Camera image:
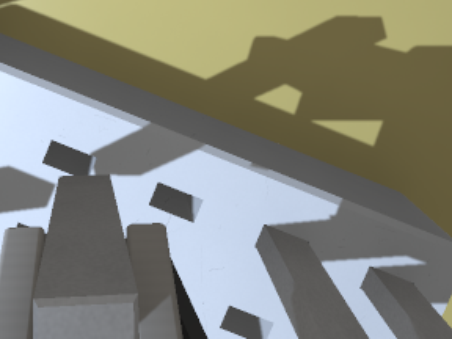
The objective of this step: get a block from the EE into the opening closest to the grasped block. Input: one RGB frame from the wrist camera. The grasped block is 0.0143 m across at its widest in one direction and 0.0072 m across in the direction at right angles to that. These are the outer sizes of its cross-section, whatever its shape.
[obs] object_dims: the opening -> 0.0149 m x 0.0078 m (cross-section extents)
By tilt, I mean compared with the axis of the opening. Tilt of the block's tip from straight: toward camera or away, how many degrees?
Away, 15.6°
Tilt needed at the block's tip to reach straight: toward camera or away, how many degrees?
Toward, 15.6°
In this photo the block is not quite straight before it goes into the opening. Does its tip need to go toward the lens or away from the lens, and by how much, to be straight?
Toward the lens, 15.6°
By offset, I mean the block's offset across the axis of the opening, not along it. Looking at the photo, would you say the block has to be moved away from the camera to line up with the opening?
No
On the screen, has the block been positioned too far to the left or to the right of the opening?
It has been positioned too far to the right.
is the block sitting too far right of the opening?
yes
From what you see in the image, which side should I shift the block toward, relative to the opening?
The left
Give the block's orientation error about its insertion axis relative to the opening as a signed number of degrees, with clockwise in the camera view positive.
-22.5°
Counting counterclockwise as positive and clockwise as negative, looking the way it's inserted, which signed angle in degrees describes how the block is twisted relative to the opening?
22.5°
